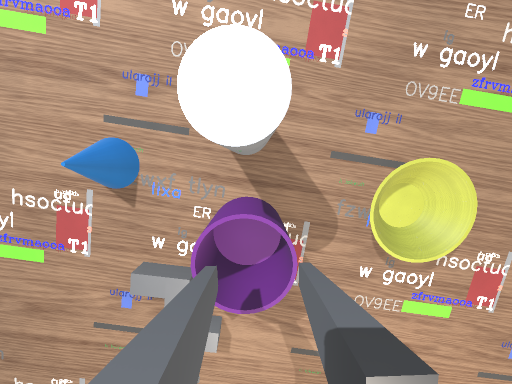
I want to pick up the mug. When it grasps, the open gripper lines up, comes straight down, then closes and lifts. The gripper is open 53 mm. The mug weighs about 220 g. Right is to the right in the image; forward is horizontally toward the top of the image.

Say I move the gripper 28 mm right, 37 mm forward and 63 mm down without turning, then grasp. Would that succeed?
No
